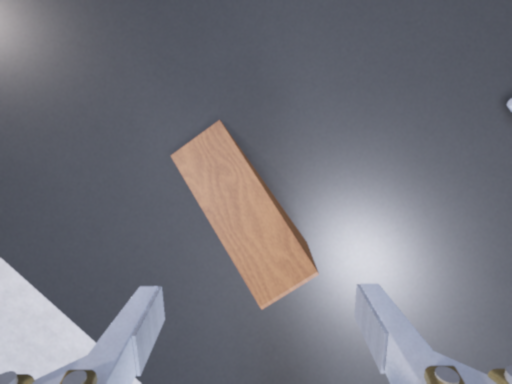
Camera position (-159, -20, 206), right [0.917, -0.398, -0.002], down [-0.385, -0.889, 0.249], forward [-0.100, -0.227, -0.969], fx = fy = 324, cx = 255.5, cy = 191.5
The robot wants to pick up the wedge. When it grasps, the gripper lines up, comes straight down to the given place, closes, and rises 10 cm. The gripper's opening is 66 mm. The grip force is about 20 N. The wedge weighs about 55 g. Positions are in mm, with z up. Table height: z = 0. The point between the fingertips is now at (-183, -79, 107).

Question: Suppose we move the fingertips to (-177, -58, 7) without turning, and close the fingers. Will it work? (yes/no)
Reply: no

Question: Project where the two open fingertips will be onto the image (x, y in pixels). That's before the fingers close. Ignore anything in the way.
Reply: (200, 180) and (306, 178)

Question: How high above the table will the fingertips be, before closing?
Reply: 7 mm
